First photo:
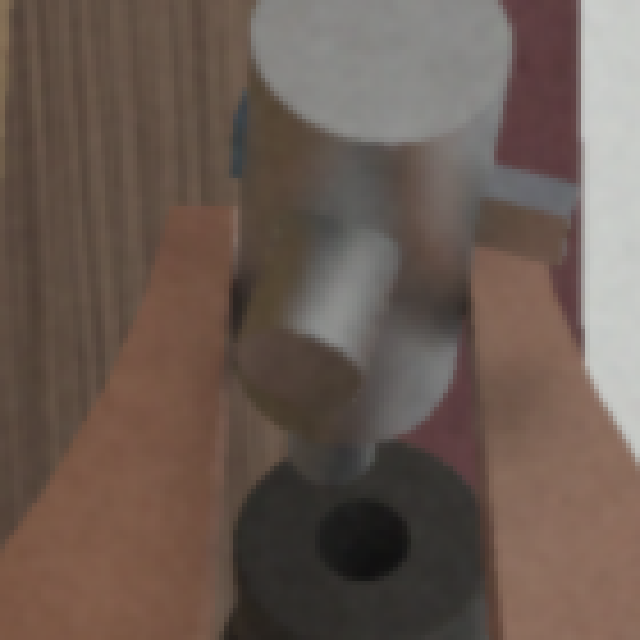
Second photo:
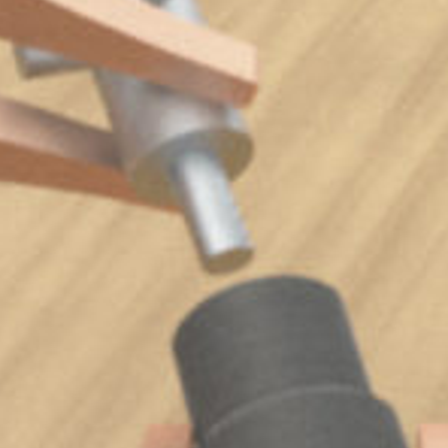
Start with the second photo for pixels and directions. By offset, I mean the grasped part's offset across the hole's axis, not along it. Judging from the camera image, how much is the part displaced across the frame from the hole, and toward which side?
1.0 mm toward the left

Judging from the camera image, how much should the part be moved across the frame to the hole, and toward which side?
1.0 mm toward the right

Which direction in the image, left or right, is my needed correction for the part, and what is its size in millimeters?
Right, 1.0 mm

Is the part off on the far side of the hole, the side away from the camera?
Yes

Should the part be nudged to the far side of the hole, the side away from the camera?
No

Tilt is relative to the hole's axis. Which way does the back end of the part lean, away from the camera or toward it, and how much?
Toward the camera, 7 degrees.

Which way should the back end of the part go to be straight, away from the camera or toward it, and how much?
Away from the camera, 7 degrees.

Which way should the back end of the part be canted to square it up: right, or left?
It should be canted right.

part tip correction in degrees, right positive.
-4
